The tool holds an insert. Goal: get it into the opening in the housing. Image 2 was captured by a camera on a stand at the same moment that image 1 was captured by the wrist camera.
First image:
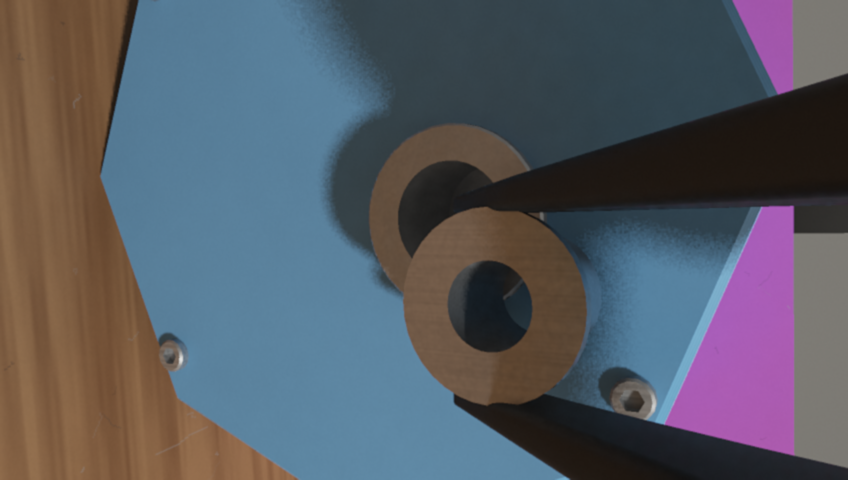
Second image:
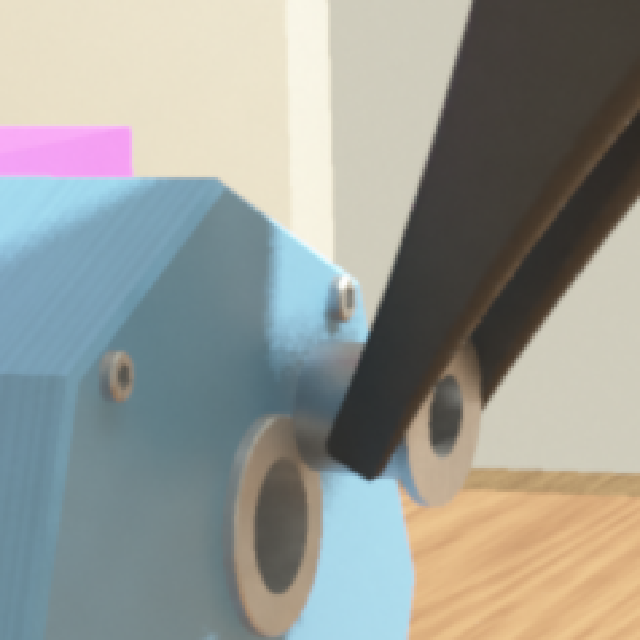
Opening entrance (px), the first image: (449, 219)
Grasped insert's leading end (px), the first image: (539, 294)
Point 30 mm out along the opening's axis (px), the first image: (347, 229)
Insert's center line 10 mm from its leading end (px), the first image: (514, 300)
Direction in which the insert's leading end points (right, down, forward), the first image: [0.49, -0.01, 0.87]
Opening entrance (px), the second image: (281, 526)
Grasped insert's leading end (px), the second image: (322, 405)
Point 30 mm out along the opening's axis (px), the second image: (486, 536)
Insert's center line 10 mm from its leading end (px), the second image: (387, 411)
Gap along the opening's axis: 1.9 mm
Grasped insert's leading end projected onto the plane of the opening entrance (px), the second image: (310, 404)
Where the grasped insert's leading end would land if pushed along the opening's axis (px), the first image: (543, 292)
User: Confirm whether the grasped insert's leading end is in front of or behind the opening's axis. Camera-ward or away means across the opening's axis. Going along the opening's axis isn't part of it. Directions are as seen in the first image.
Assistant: In front
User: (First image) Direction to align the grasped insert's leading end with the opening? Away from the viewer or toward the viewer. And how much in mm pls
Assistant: 12.3 mm away
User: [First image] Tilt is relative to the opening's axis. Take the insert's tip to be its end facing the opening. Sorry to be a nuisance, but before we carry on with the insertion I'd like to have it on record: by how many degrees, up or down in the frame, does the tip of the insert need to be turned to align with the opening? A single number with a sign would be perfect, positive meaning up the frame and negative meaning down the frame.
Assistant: +4°
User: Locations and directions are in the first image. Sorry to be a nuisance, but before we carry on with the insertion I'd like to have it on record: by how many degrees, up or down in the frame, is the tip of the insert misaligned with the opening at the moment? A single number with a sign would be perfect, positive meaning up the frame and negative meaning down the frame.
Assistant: -4°
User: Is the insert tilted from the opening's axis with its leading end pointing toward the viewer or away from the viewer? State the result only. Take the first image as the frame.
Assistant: Toward
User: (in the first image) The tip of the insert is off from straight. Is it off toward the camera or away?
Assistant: toward
